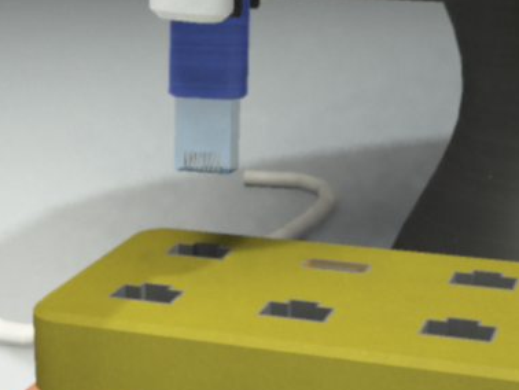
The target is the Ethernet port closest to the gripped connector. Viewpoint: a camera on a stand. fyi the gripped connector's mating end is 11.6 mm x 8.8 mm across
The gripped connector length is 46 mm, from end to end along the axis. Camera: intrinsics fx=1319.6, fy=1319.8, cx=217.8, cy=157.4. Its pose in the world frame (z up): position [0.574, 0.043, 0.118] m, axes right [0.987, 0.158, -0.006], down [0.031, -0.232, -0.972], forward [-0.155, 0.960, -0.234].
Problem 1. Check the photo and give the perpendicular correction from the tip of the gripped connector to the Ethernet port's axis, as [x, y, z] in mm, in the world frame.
[-2.7, 5.7, 0.0]

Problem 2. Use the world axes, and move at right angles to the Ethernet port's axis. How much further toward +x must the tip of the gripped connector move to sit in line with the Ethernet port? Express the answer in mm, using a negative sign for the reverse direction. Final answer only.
-2.7

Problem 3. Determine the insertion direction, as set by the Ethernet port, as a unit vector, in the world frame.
[0.00, 0.00, -1.00]

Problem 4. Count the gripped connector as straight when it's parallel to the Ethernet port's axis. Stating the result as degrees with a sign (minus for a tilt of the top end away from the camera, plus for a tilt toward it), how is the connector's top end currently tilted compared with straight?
-5°

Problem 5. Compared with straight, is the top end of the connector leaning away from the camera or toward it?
Away

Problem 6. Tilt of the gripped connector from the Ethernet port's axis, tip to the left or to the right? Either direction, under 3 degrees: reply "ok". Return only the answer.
ok

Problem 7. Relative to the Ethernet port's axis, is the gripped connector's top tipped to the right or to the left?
right

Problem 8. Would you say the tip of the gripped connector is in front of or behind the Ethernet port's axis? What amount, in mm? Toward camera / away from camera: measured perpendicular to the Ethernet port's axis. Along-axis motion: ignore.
6.1 mm in front

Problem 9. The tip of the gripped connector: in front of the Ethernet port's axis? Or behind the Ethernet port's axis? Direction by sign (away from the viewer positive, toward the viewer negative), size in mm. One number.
-6.1

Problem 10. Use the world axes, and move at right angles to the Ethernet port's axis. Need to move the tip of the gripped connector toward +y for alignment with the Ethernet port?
yes
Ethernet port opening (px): (199, 251)
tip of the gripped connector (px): (206, 170)
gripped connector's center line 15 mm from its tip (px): (208, 96)
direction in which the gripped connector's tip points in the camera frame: [-0.02, 0.99, 0.14]
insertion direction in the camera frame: [0.01, 0.97, 0.23]
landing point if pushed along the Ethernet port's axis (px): (207, 260)
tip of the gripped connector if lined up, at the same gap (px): (198, 163)
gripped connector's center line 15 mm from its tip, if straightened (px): (205, 97)
